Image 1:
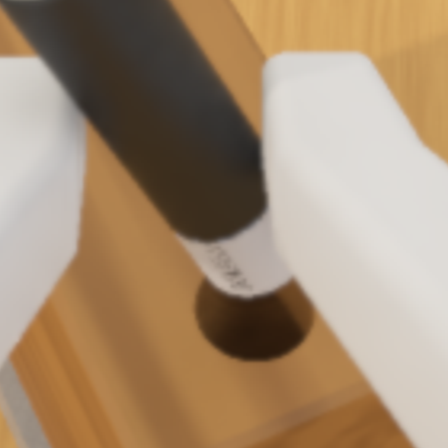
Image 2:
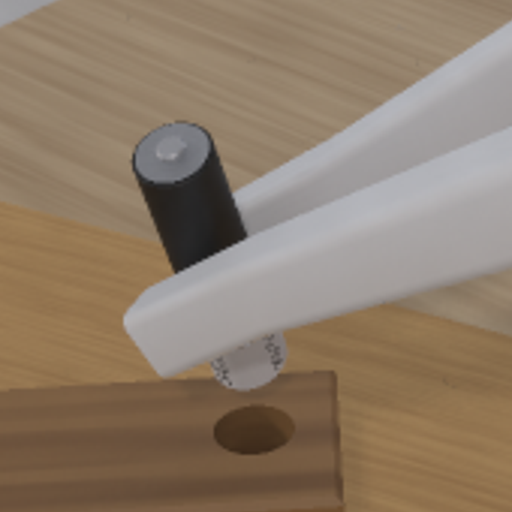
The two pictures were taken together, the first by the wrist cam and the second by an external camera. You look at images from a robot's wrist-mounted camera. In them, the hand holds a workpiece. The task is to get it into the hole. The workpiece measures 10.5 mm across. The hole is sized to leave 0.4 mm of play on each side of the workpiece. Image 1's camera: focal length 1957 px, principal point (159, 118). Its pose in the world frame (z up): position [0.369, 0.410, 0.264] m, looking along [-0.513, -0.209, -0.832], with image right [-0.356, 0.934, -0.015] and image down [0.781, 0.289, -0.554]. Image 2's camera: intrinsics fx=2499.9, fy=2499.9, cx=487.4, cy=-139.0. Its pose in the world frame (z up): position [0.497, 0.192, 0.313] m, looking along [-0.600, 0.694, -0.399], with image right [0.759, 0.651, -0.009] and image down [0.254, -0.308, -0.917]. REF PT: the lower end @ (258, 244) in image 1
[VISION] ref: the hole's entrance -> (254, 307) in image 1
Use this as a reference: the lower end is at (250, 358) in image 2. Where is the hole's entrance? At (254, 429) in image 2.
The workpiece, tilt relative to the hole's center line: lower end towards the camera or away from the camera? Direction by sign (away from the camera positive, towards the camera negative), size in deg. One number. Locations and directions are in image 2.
19

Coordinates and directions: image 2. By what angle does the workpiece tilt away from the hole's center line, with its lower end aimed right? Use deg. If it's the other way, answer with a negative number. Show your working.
Lower end at (250, 358)
30 mm back along its center line: (198, 222)
If it were straight, that would be at (239, 167)
The difference has a component of 43.4 px left
At about 7.78 px/mm, that's 43.4 / 7.78 = 5.6 mm
Its tail end leans asin(5.6 / 30) = 11° that way, so its lower end points right
=> 11

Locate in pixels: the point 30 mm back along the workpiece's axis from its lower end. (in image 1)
(122, 53)

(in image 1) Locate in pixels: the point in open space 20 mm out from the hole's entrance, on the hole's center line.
(261, 194)

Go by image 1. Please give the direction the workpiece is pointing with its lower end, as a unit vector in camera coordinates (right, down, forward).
[0.38, 0.53, 0.76]

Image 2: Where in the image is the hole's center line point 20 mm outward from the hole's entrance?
(247, 306)

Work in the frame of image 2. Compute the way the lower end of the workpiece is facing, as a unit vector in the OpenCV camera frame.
[0.15, 0.72, 0.68]

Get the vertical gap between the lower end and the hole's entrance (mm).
11.6 mm

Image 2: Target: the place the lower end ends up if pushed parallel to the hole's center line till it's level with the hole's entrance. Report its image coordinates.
(253, 429)

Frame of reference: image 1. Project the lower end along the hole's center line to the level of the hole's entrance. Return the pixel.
(255, 307)

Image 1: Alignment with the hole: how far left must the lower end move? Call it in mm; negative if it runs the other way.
0.0
